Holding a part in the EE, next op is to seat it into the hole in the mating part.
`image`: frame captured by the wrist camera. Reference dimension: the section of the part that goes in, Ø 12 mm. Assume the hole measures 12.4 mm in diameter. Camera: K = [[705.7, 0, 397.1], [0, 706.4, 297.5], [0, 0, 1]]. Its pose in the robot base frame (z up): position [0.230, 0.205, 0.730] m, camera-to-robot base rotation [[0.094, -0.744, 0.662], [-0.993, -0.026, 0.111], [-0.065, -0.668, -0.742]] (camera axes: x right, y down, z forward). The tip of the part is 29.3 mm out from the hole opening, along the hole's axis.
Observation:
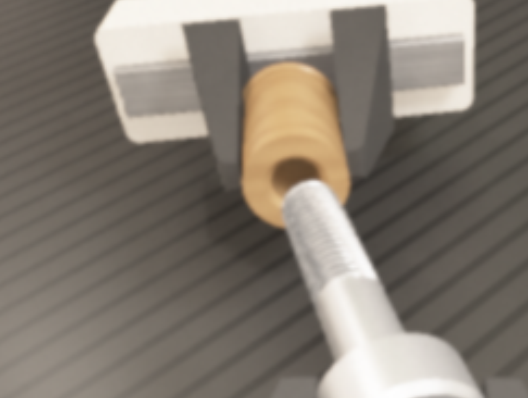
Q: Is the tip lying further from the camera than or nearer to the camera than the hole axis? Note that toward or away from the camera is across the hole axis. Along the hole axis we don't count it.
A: nearer
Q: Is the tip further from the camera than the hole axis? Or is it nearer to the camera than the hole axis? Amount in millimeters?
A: nearer, 12 mm
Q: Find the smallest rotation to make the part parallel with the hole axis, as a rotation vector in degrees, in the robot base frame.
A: [-1, -1, -9]
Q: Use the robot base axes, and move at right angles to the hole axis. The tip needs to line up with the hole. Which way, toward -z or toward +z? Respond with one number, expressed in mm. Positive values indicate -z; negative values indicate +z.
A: 11
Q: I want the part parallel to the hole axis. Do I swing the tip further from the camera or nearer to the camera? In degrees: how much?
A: nearer, 1°
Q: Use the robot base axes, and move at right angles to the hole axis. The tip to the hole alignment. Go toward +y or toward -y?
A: +y
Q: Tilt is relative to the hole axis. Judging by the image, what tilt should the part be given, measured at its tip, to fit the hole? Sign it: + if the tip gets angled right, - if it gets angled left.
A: 9°
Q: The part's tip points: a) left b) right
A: a
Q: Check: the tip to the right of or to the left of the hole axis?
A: right
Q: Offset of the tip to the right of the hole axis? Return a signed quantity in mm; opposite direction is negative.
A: 2
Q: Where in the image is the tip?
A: (309, 206)
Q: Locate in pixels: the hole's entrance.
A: (296, 184)
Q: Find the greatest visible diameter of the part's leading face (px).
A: 57 px
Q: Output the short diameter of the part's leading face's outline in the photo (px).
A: 48 px
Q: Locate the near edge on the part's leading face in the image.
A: (307, 181)
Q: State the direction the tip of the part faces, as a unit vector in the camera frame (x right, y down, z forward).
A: [-0.30, -0.59, 0.75]
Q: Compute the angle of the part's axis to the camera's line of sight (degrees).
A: 32°
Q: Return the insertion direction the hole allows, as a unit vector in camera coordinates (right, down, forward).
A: [-0.15, -0.63, 0.76]
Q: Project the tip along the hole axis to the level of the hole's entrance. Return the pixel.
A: (302, 140)
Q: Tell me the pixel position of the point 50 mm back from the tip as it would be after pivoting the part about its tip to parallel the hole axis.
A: (328, 384)
